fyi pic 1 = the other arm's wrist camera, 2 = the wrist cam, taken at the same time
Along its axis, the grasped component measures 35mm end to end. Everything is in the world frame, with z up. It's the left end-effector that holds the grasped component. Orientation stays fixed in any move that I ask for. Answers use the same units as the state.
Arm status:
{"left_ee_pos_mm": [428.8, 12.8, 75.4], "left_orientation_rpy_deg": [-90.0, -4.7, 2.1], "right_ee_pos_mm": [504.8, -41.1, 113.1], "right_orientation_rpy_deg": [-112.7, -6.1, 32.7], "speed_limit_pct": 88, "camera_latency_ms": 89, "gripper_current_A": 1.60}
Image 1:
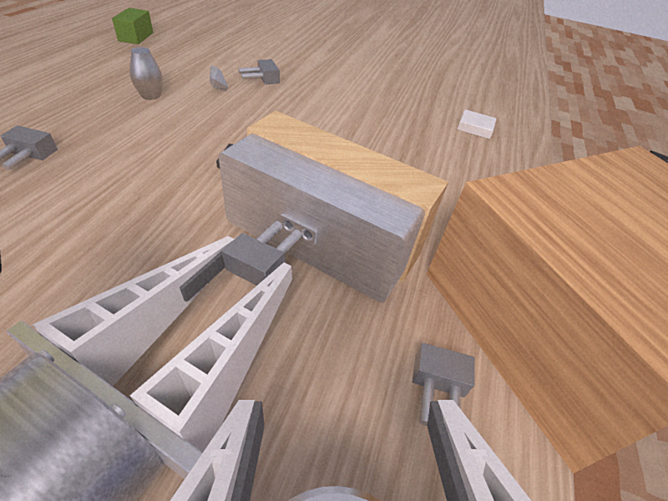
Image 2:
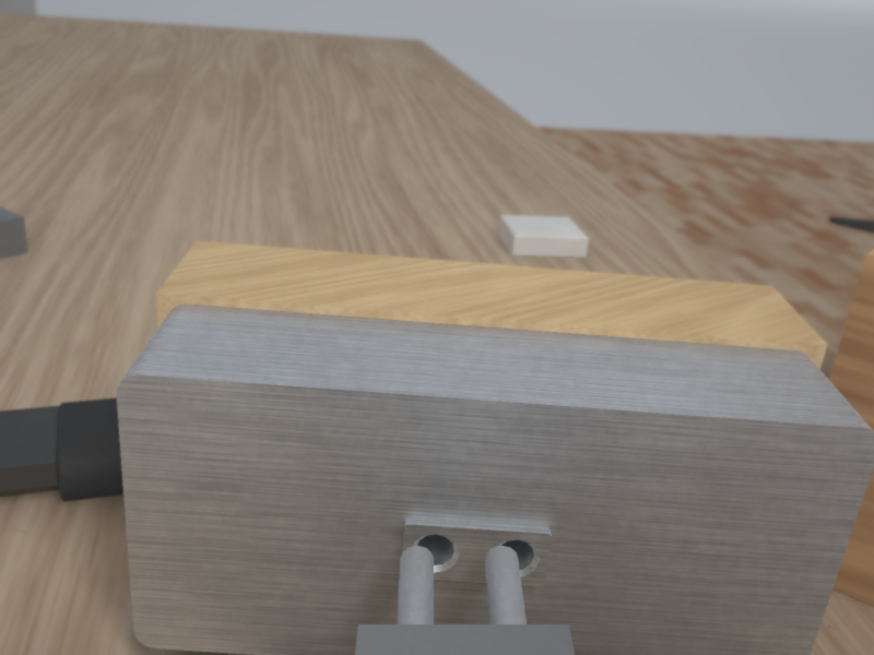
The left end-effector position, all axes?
[428.8, 12.8, 75.4]
